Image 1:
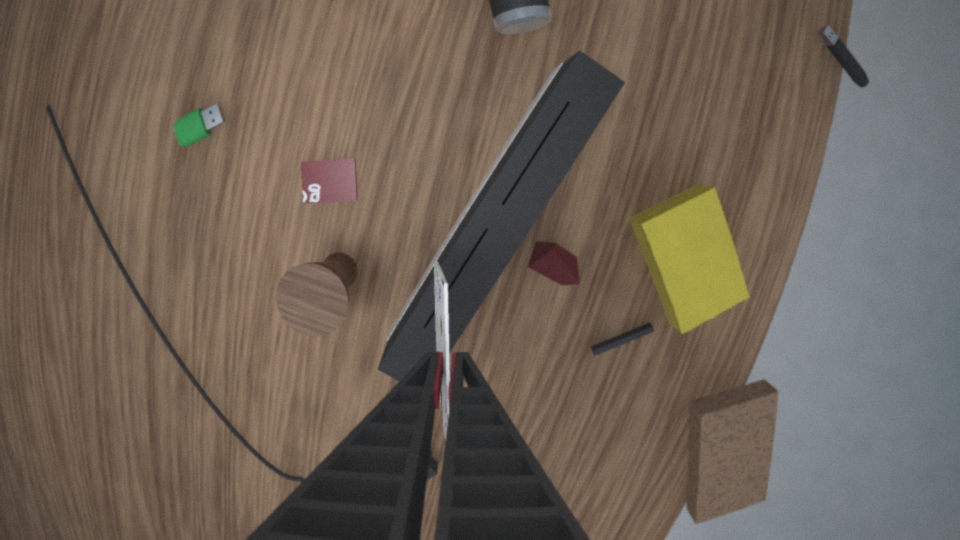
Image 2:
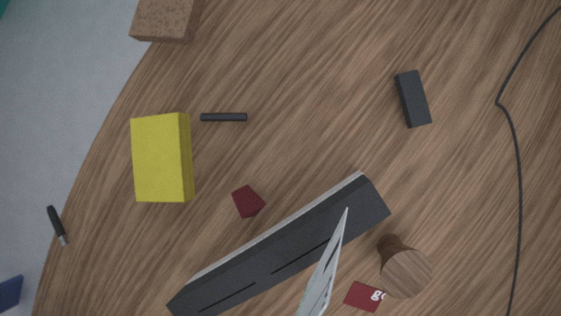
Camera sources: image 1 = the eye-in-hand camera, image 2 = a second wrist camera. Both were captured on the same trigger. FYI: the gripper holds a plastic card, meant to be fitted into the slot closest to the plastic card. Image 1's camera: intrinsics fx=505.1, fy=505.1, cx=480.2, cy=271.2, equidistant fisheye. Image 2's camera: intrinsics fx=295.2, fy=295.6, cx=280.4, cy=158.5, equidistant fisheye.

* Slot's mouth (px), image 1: [454, 279]
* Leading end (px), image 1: [436, 320]
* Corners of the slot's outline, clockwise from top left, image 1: [484, 230], [487, 231], [426, 326], [424, 325]
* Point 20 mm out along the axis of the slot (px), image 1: [454, 291]
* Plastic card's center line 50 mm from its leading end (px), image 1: [441, 350]
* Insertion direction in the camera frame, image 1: [-0.04, -0.24, 0.97]
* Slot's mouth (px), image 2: [305, 254]
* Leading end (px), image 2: [326, 248]
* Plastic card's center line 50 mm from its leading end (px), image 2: [310, 299]
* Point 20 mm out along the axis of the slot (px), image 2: [303, 266]
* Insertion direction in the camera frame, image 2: [0.15, -0.06, 0.99]
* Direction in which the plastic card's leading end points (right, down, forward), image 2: [0.27, -0.15, 0.95]
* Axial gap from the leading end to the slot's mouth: 15.3 mm
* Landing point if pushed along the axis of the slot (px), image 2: [326, 239]
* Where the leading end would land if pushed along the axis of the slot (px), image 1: [437, 309]
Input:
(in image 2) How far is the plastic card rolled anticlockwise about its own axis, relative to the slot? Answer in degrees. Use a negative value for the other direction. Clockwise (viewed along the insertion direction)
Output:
32
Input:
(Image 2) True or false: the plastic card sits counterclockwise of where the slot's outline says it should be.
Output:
True.
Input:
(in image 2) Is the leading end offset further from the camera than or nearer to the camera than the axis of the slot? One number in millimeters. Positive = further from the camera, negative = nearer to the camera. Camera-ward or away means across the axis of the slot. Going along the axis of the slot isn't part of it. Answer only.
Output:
-10.6
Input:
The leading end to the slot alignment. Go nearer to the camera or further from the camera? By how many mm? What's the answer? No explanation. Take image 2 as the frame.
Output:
Further, 10.6 mm
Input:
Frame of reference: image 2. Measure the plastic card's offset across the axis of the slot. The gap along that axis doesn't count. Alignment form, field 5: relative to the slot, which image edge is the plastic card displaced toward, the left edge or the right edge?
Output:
Right edge
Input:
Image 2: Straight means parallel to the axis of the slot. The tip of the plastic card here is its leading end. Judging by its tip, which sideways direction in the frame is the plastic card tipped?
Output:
Right
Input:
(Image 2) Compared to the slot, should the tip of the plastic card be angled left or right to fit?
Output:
Left.
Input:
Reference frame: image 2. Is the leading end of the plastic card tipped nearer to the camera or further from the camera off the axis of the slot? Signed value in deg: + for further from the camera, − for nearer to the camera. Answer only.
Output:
-6
